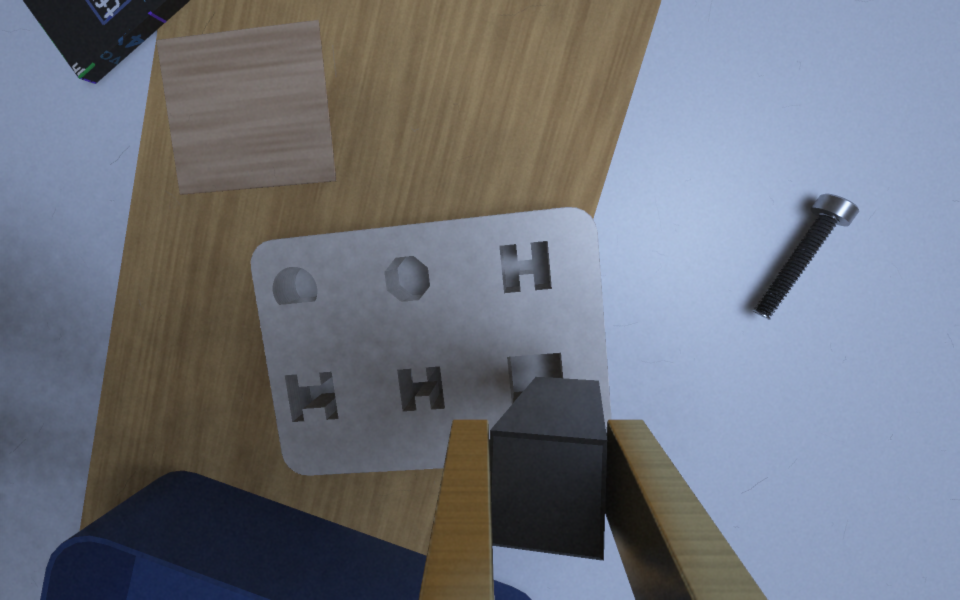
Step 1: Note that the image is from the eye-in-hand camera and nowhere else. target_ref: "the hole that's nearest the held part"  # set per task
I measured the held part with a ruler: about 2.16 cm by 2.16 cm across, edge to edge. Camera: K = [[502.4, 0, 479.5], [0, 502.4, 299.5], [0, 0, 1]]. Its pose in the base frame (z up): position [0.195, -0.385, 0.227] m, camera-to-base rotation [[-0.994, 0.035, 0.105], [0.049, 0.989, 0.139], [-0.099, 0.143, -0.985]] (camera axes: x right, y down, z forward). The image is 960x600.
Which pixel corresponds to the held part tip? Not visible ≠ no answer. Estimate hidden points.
(566,409)
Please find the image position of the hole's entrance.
(536,380)
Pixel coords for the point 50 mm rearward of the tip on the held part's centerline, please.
(556,446)
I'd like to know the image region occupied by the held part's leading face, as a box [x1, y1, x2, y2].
[536, 378, 596, 440]
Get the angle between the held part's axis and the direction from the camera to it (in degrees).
10.9°
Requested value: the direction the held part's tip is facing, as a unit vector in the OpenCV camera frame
[0.21, 0.03, 0.98]
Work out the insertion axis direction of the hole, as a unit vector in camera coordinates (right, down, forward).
[0.10, -0.14, 0.98]
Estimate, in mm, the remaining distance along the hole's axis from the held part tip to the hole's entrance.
34 mm
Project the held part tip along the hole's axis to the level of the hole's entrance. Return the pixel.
(560,380)
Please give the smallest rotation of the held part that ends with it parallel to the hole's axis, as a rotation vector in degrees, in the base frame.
[-10, -6, 0]
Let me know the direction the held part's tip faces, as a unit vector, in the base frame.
[-0.11, 0.17, -0.98]
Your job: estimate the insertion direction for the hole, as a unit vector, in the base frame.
[0.00, 0.00, -1.00]
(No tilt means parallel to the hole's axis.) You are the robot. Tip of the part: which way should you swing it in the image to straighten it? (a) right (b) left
b
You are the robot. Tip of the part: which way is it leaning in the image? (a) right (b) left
a
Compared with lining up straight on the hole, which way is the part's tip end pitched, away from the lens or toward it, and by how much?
Away from the lens, 10.4°
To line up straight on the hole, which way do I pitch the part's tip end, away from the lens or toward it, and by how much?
Toward the lens, 10.4°
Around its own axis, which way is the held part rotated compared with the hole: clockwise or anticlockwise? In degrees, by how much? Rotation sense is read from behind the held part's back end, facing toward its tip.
Clockwise, 6.5°
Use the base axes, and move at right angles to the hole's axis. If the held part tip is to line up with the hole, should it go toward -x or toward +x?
+x
